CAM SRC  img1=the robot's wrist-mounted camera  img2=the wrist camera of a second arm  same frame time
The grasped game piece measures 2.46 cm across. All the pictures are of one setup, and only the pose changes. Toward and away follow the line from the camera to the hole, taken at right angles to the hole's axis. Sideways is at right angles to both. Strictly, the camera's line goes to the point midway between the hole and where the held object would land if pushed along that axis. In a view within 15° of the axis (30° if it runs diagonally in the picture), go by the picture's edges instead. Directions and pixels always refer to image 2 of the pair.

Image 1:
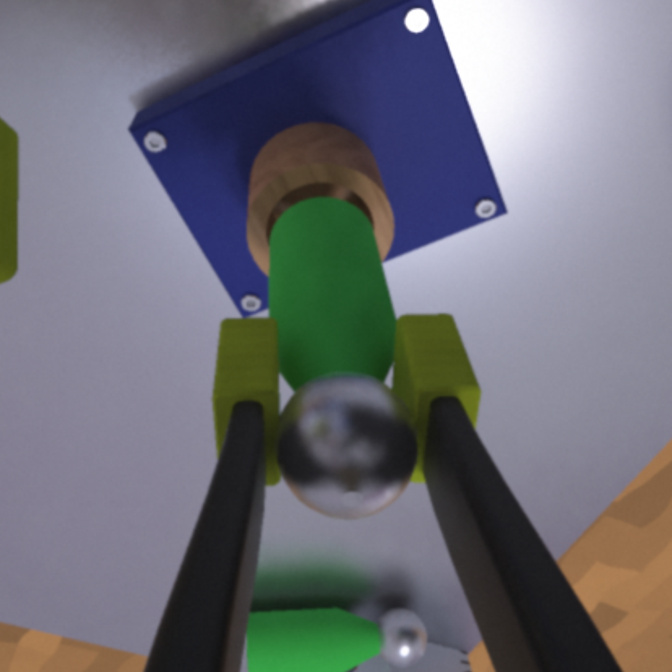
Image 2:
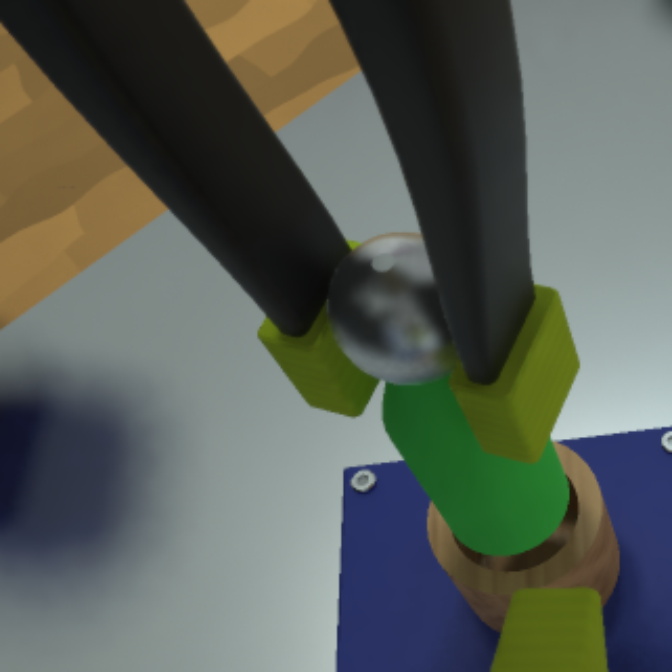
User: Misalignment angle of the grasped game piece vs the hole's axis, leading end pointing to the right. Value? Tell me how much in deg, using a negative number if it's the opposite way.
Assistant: 0
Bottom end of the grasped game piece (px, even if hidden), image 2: (507, 499)

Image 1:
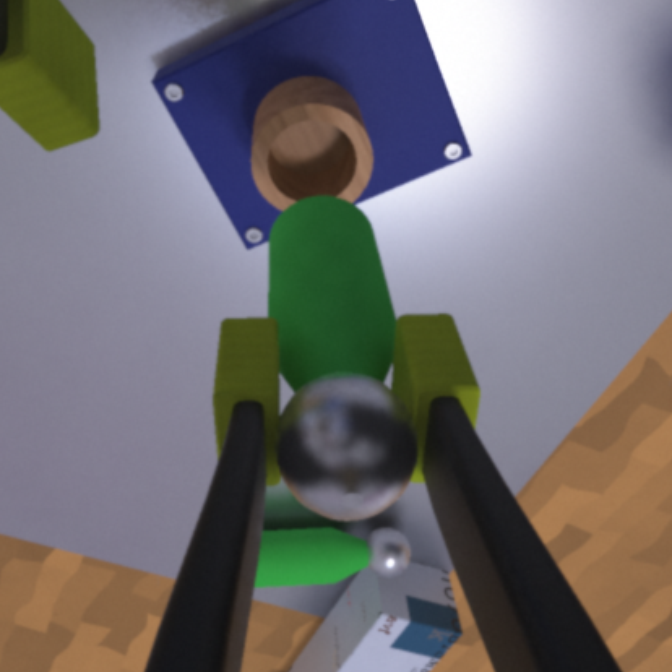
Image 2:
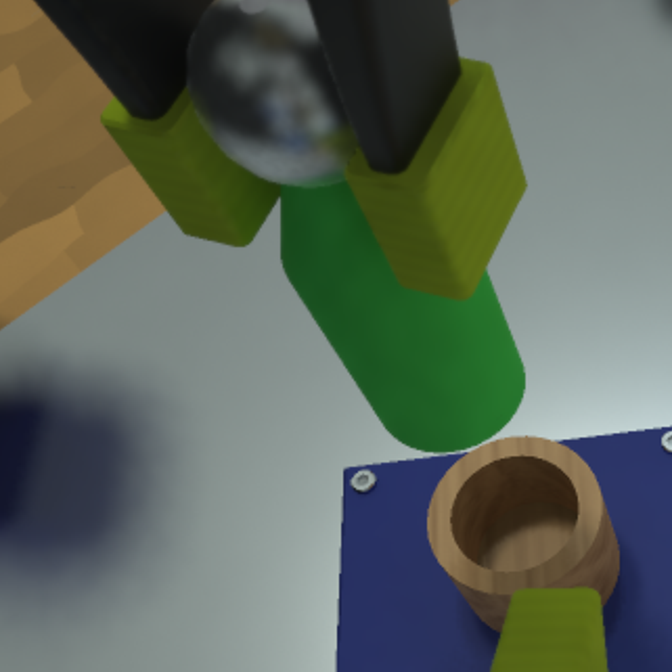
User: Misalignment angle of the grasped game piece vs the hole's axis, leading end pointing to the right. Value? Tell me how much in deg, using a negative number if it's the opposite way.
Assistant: 0
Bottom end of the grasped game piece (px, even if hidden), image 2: (451, 388)

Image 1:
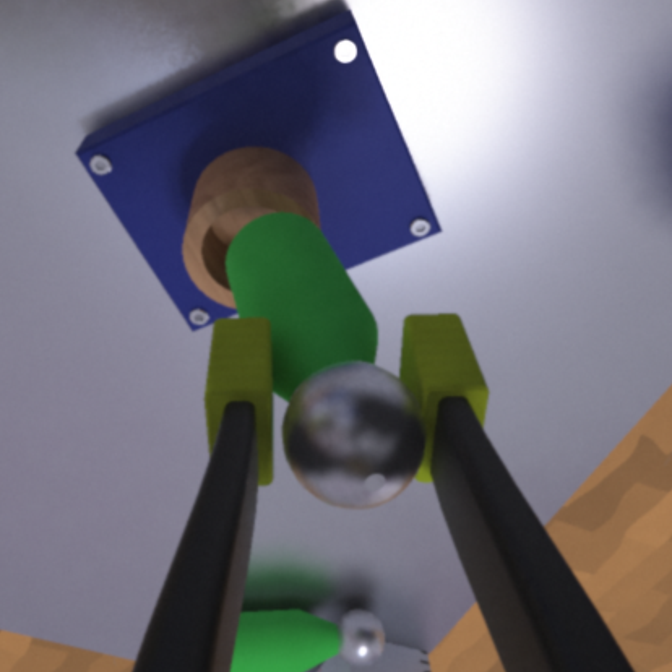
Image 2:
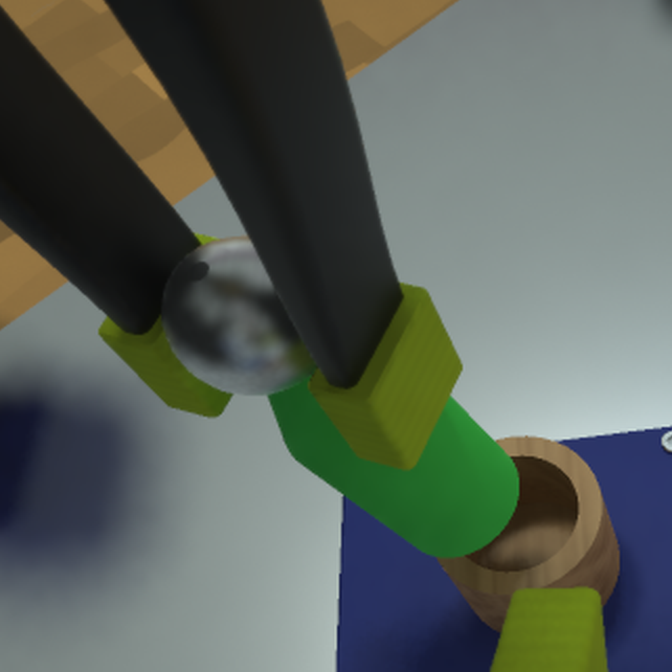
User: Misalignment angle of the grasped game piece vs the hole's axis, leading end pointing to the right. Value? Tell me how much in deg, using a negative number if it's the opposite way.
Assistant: 11
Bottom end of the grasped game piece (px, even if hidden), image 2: (460, 498)
